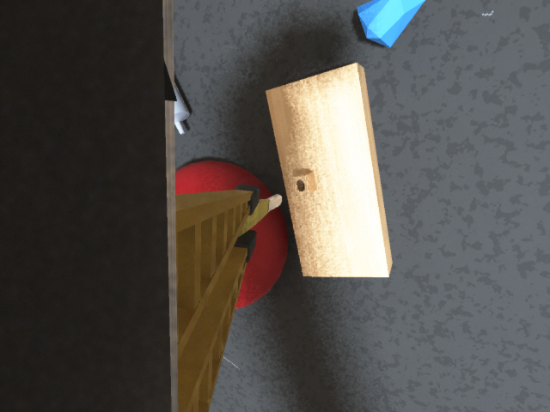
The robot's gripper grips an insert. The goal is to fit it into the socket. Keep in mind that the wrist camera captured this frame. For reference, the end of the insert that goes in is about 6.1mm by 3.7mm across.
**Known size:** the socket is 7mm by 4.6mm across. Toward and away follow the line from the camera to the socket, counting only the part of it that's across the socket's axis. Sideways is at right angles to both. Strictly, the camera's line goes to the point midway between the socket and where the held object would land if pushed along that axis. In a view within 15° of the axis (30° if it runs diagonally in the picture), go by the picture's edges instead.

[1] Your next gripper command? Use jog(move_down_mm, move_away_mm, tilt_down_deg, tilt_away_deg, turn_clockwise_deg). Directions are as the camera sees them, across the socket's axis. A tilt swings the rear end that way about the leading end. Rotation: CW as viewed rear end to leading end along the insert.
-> jog(-0.9, 1.1, 1, -3, -18)

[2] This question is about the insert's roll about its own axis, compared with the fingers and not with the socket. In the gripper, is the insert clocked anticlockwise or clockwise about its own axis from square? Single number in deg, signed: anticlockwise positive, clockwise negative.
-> 0

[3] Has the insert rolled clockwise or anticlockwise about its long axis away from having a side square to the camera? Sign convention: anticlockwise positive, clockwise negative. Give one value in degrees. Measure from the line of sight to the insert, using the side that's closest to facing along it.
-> -36
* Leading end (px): (279, 199)
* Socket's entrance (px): (300, 185)
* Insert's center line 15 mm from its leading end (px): (264, 206)
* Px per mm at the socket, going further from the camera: 1.6
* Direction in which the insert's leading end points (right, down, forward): [0.47, -0.25, 0.84]
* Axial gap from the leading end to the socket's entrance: 0.0321 m
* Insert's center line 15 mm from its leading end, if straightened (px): (265, 206)
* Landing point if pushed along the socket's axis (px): (302, 186)
